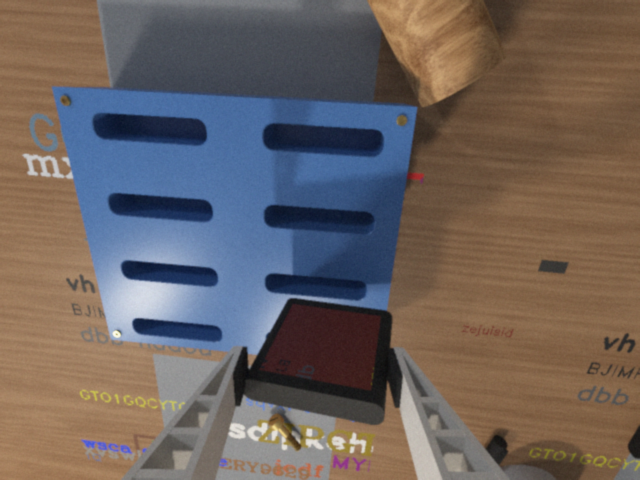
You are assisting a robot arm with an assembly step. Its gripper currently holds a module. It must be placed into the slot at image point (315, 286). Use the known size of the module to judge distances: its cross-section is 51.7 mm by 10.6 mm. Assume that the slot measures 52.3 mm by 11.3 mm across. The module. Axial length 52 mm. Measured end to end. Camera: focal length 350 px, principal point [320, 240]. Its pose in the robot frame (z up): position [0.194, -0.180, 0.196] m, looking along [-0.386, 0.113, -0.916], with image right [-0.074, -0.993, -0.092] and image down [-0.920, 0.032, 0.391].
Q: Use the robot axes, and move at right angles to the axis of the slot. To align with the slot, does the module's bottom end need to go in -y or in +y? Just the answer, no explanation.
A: +y
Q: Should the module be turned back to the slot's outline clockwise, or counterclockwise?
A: clockwise
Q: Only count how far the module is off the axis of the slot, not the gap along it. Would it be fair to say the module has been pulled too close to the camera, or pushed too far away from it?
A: pushed
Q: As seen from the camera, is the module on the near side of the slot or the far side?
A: far
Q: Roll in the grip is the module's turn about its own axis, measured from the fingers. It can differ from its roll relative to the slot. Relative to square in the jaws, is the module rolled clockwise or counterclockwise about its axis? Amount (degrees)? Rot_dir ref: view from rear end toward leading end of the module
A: counterclockwise, 1 degree
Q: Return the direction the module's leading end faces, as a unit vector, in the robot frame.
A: [0.03, -0.15, -0.99]
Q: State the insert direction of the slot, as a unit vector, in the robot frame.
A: [0.00, 0.00, -1.00]
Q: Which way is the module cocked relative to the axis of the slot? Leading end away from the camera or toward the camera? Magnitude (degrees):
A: toward, 3 degrees
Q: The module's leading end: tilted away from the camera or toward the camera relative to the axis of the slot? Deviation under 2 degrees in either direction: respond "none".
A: toward
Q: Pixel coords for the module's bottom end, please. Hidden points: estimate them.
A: [337, 312]
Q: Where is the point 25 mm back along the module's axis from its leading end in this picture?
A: [326, 349]
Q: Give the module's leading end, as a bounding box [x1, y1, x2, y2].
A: [286, 297, 392, 328]
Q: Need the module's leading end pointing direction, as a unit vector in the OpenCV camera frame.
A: [0.23, -0.42, 0.88]
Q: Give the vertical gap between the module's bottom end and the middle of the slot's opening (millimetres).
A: 14 mm
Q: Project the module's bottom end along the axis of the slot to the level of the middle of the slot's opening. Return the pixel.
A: [338, 296]
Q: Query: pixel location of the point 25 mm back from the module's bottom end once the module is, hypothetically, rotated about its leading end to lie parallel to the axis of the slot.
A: [334, 348]
